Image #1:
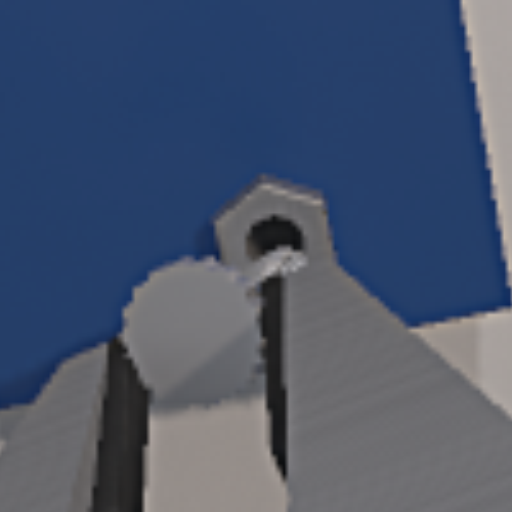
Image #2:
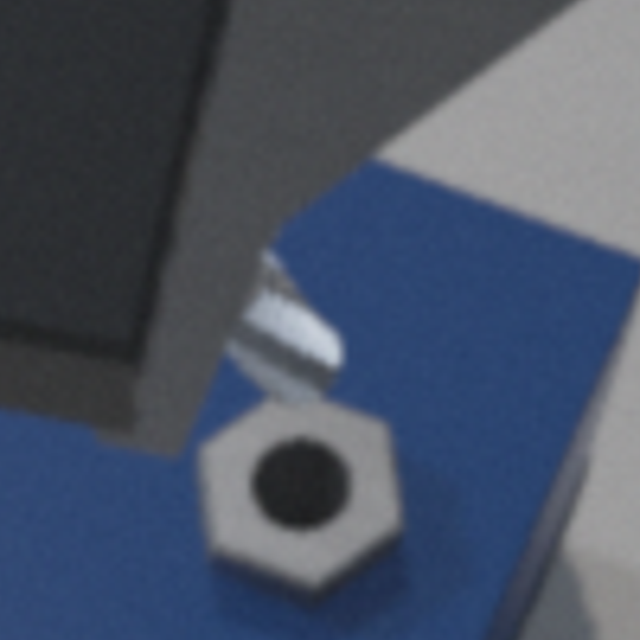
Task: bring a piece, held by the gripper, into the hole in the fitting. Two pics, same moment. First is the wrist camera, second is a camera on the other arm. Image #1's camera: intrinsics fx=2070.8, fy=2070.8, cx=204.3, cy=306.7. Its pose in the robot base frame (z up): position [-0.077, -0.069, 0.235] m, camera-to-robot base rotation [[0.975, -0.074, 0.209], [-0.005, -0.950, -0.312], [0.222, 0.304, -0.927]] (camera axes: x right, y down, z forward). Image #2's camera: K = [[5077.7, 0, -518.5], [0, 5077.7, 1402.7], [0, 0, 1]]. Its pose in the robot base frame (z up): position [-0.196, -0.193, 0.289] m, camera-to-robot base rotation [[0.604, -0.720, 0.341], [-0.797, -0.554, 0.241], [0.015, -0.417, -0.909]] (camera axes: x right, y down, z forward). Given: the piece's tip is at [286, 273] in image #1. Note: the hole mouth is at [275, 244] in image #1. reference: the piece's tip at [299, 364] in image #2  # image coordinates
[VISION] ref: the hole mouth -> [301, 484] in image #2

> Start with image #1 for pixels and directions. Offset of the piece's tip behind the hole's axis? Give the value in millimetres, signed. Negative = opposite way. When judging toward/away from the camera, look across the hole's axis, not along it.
-2

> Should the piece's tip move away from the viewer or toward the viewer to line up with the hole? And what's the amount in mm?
2 mm away

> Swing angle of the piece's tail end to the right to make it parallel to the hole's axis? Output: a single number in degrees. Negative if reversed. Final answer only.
15

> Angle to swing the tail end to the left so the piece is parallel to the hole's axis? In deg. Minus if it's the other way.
-15

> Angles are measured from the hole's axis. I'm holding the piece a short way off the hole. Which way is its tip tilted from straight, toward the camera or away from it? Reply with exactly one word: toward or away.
away

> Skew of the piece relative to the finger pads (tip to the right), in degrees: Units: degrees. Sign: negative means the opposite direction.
11
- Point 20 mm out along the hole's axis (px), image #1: [281, 315]
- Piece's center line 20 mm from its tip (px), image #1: [230, 310]
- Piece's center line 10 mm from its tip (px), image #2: [256, 314]
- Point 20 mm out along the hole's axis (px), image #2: [329, 341]
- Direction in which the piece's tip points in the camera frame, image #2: [0.38, 0.09, 0.92]
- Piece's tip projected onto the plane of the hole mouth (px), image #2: [281, 460]
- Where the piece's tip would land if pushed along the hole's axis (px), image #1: [281, 227]
